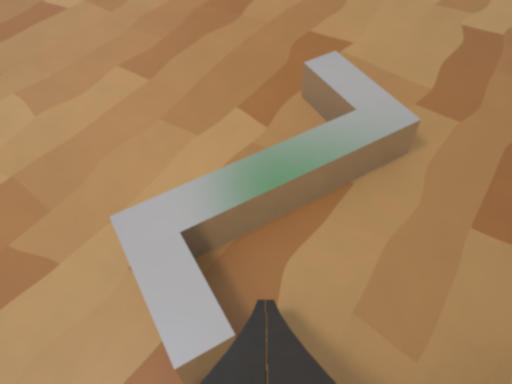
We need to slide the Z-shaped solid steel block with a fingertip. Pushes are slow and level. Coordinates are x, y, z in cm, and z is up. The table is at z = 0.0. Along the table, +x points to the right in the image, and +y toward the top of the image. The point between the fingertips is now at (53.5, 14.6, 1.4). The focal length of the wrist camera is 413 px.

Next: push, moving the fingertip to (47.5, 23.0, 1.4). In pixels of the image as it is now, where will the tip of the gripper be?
(149, 160)

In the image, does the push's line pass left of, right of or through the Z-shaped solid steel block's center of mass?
Left of it

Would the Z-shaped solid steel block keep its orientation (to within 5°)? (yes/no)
no

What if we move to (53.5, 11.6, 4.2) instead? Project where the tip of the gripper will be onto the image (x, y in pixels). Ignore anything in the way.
(266, 374)

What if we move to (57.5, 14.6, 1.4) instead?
(364, 311)

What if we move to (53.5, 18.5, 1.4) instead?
(264, 230)
